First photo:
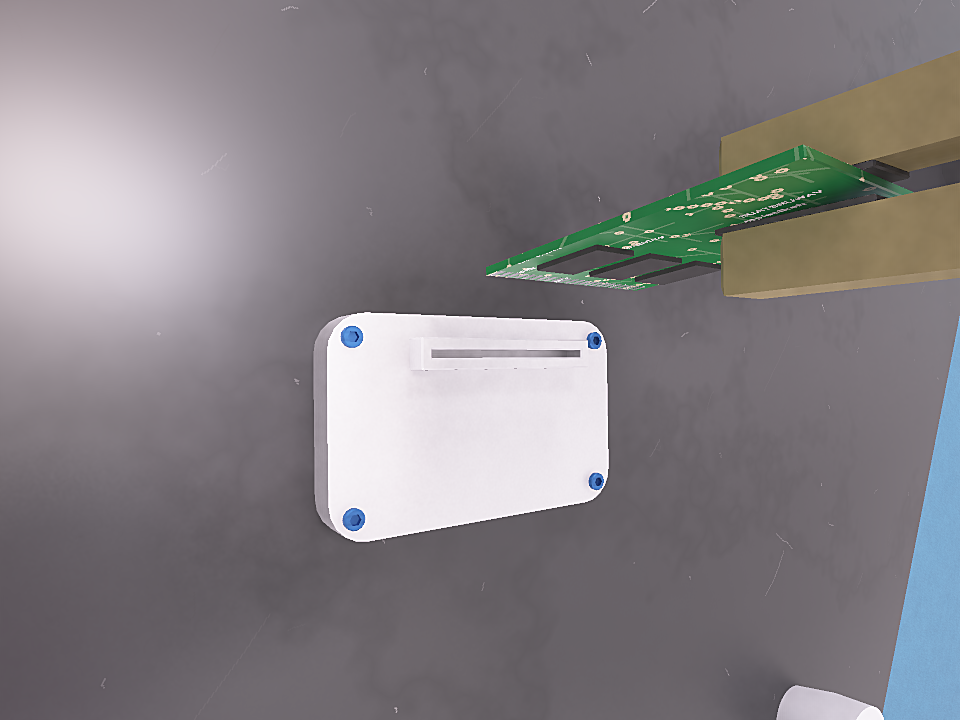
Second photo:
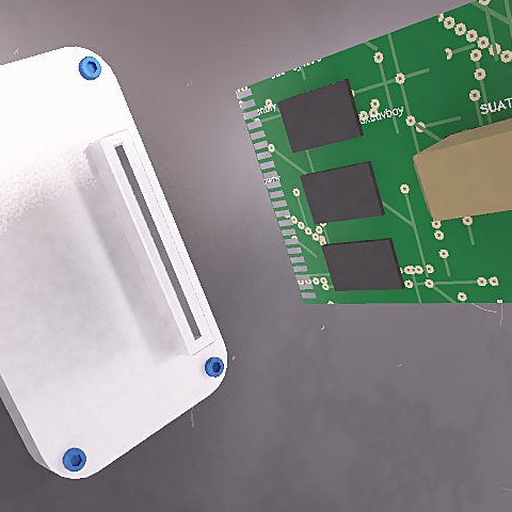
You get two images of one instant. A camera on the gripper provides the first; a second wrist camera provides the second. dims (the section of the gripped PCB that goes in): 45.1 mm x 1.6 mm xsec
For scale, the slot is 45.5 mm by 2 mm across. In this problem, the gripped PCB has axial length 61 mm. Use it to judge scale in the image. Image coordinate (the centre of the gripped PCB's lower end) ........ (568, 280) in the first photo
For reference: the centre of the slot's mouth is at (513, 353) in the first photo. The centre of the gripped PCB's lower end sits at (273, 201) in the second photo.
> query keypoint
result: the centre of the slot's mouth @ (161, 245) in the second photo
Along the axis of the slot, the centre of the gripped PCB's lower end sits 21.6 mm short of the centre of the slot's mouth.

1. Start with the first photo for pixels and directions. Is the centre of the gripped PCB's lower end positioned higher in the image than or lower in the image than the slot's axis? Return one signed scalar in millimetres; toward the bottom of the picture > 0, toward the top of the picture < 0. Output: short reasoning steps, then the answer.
Leading end at (568, 280), slot at (513, 353)
Gap along the axis ≈ 21.6 mm
Pushed straight in, it lands at (509, 291)
Its miss has a component of 62.5 px toward the top of the picture
Scale that way ≈ 4.05 px/mm
Offset = 62.5 / 4.05 = 15.4 mm
So: -15.4
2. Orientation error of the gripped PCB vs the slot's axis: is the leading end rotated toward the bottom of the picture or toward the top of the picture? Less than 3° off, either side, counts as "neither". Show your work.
Leading end at (568, 280)
50 mm back along its center line: (801, 209)
If it were straight, that would be at (793, 238)
The difference has a component of 30.0 px toward the top of the picture
At about 6.69 px/mm, that's 30.0 / 6.69 = 4.5 mm
Its rear end leans asin(4.5 / 50) = 5° that way, so its leading end points toward the bottom of the picture
So: Down
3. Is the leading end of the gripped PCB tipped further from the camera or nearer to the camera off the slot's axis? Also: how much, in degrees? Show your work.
If it were straight, the gripped PCB would be seen about 42° from end-on
It's seen about 47° from end-on
Its rear end leans 47 - 42 = 5° further from the camera, so its leading end points nearer to the camera
So: 5° nearer
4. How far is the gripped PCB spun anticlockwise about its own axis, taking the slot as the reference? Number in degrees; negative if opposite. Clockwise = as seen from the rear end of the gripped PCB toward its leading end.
0
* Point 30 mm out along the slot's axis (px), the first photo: (600, 350)
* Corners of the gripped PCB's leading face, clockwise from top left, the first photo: (486, 267), (634, 284), (634, 290), (487, 275)
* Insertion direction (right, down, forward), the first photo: [-0.55, 0.02, 0.83]
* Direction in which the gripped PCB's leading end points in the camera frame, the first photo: [-0.59, 0.11, 0.80]
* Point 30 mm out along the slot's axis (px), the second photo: (246, 230)
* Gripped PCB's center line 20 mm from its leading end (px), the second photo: (355, 187)
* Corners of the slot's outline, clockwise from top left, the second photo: (115, 146), (123, 143), (203, 336), (196, 340)
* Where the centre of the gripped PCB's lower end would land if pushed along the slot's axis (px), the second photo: (211, 215)
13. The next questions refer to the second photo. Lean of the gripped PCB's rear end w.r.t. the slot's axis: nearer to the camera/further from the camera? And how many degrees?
6° further
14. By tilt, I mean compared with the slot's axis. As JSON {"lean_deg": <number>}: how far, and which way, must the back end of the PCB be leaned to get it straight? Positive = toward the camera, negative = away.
{"lean_deg": 6}
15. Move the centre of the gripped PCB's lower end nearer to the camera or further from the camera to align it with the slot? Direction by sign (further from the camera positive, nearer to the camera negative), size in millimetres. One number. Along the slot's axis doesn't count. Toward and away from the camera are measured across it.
-14.8
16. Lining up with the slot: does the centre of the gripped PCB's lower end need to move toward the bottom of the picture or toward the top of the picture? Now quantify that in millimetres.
4.3 mm down
